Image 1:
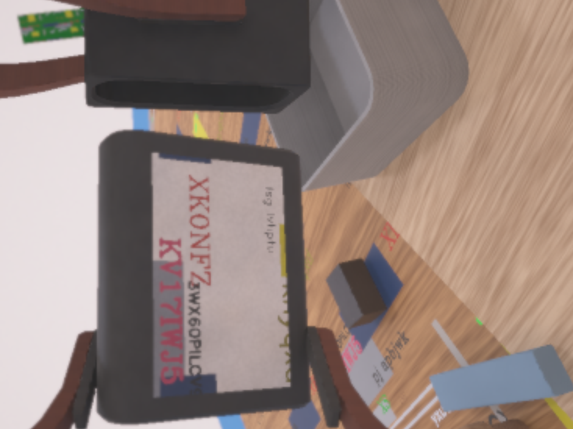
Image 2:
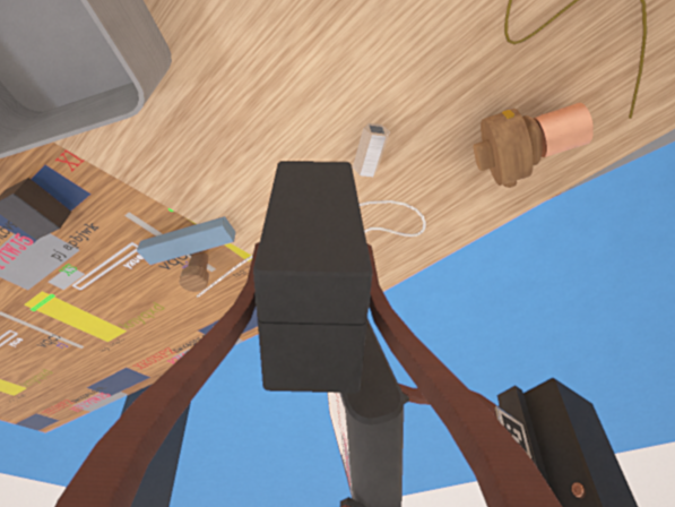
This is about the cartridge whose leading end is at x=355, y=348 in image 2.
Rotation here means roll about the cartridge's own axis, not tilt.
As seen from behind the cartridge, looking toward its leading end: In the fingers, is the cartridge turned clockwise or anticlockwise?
Clockwise
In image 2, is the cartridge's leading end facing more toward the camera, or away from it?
Toward
